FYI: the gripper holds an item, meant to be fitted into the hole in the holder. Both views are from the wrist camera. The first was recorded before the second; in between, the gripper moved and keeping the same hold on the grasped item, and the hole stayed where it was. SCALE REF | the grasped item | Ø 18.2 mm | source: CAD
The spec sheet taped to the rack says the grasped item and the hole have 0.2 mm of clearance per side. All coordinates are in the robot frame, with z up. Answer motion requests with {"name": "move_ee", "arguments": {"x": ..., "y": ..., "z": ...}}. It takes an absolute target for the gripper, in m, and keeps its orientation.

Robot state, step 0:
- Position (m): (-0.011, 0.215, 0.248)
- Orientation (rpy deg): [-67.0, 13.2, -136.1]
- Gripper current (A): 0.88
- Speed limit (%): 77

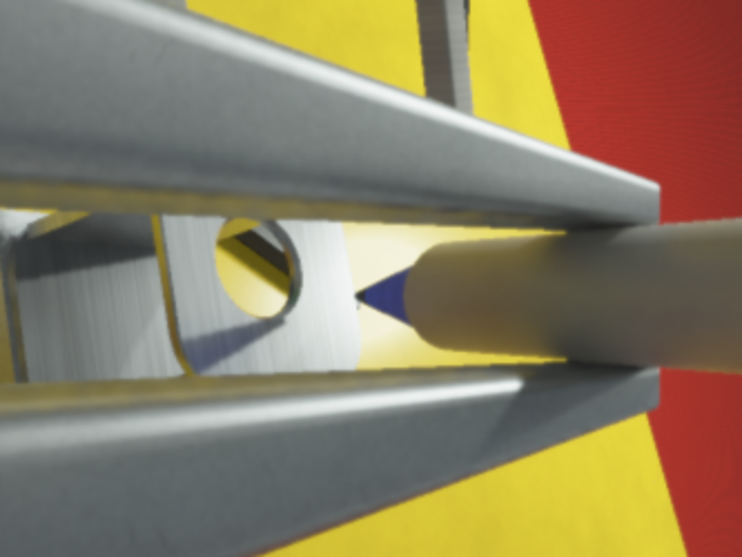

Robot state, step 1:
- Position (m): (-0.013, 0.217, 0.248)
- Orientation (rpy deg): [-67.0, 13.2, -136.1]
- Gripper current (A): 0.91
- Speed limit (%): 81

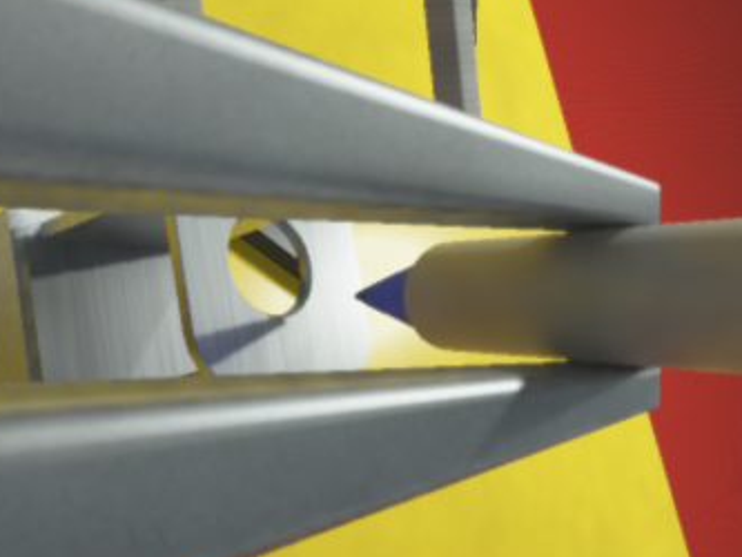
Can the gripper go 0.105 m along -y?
{"name": "move_ee", "arguments": {"x": -0.013, "y": 0.112, "z": 0.248}}
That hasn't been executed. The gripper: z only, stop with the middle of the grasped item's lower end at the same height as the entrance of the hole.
{"name": "move_ee", "arguments": {"x": -0.013, "y": 0.217, "z": 0.241}}
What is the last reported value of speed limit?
81%
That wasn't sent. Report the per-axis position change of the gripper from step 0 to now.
(-0.002, 0.002, 0.000)
